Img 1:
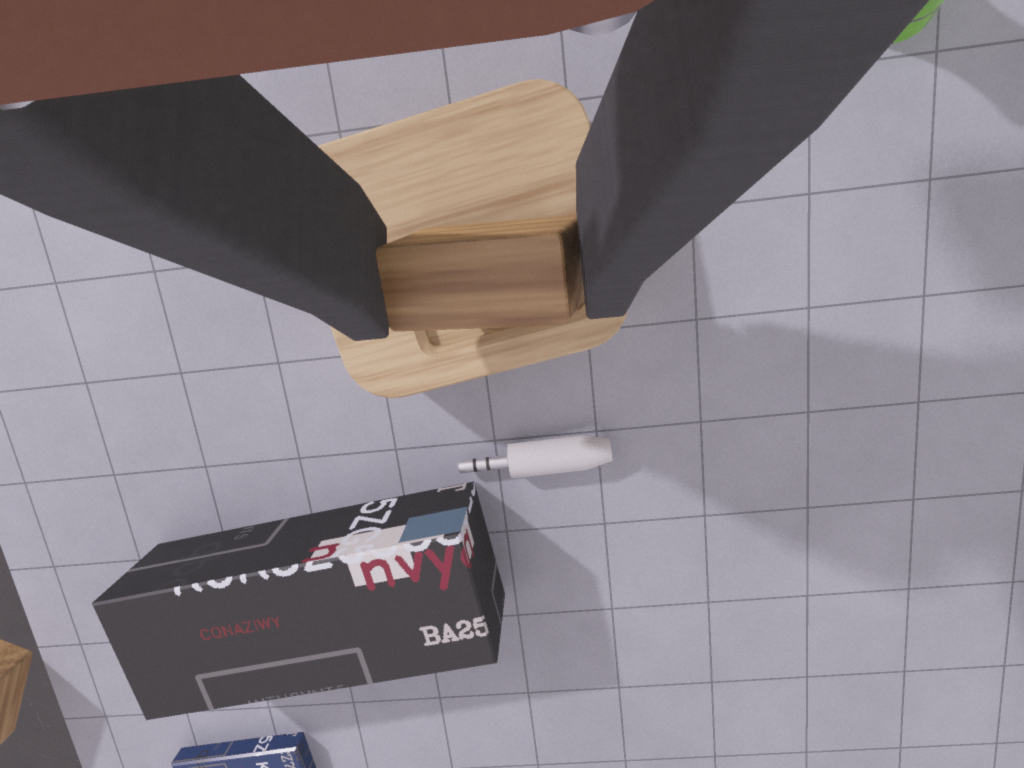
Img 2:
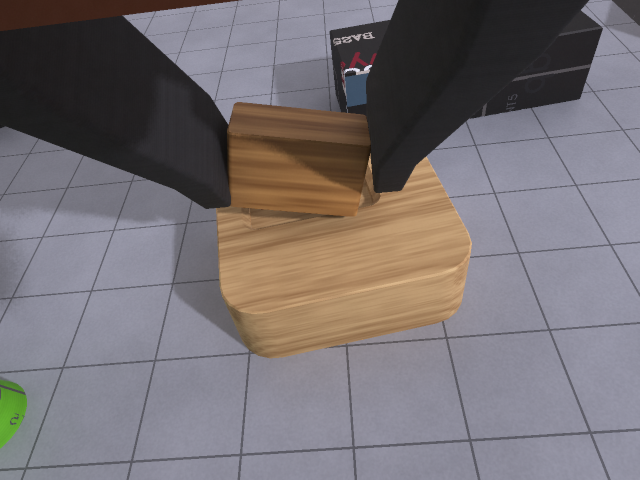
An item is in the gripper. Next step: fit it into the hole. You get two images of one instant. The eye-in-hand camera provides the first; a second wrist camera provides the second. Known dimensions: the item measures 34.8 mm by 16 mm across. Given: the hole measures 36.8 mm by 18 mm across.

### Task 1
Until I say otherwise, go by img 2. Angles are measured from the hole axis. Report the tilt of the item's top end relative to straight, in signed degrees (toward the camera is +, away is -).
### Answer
-3°
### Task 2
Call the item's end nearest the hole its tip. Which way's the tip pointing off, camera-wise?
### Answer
Toward the camera.
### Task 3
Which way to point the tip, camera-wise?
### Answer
Away from the camera.
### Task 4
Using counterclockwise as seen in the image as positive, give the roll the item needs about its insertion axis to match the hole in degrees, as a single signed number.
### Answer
10
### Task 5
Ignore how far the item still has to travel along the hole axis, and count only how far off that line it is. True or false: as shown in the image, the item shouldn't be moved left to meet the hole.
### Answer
True
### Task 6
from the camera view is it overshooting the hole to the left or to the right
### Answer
to the left
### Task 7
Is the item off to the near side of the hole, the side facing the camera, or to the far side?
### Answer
near
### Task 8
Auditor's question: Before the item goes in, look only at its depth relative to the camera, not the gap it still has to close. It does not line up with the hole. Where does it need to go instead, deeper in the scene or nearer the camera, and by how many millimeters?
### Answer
Deeper in the scene, 6.6 mm
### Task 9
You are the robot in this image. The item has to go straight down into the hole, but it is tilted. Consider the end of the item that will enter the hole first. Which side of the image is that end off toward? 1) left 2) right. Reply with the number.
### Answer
1
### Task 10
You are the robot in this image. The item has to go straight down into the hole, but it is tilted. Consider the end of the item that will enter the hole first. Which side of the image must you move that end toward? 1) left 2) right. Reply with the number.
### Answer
2
